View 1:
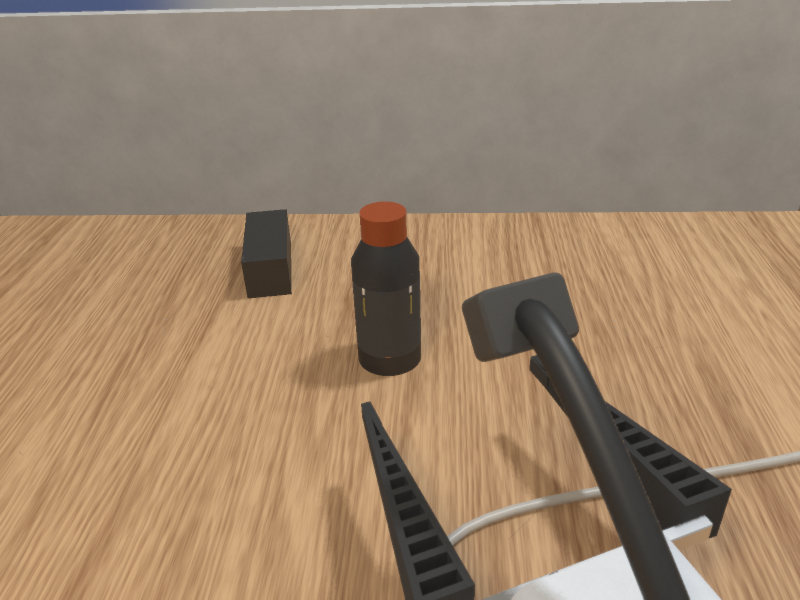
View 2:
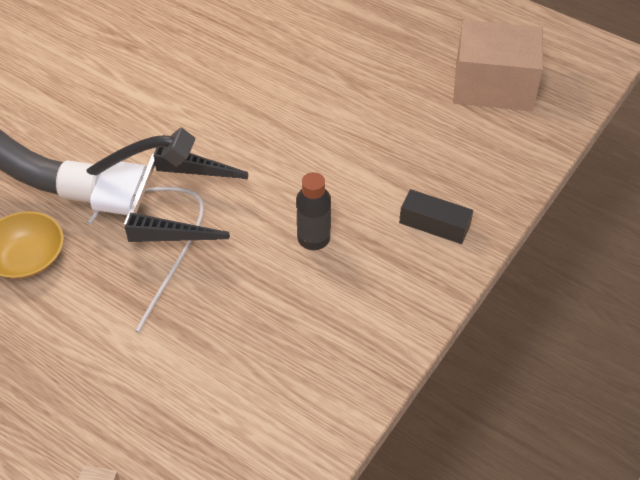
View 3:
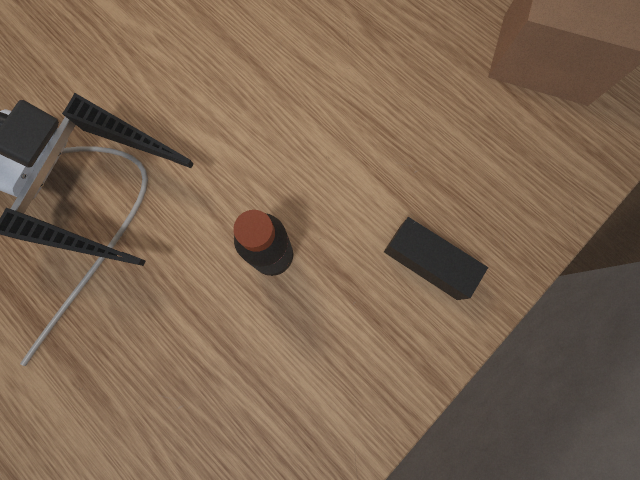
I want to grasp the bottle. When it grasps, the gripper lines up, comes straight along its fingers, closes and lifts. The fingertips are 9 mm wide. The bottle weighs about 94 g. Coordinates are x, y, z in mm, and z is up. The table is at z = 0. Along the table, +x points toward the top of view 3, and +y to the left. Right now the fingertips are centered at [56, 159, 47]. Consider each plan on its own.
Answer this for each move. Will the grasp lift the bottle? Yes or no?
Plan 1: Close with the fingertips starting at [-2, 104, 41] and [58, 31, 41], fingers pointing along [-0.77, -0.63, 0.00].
Yes
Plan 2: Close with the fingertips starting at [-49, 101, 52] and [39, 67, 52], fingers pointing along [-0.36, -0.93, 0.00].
No
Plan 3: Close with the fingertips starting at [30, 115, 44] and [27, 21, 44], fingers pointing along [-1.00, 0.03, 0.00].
Yes
